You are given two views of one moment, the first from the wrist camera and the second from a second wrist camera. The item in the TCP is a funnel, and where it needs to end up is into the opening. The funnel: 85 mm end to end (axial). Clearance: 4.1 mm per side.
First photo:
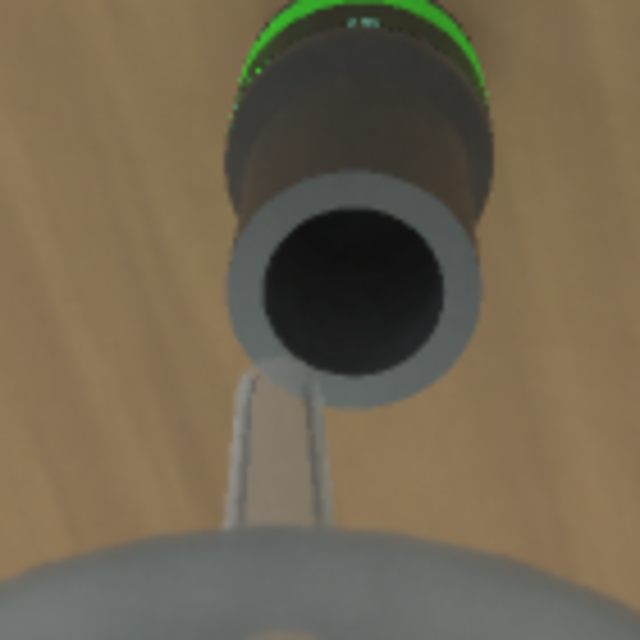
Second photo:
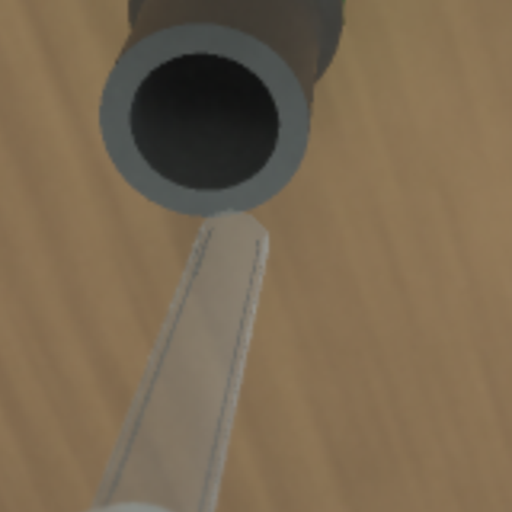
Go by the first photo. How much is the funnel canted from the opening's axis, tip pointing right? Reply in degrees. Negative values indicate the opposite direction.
-3

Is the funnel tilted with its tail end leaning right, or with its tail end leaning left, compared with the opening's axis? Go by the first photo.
right
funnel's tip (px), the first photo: [278, 396]
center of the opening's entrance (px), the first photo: [353, 293]
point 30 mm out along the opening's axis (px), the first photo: [347, 436]
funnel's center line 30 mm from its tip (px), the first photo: [280, 578]
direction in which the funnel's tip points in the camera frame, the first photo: [0.05, -0.41, 0.91]
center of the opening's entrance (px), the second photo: [204, 123]
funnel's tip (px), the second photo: [233, 241]
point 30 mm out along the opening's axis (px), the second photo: [167, 252]
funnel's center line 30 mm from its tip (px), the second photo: [175, 437]
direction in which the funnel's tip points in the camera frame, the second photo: [0.05, -0.44, 0.89]
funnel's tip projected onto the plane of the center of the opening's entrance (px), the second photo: [255, 133]
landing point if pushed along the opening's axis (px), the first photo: [292, 279]

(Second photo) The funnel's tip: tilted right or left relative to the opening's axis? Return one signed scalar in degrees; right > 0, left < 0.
3
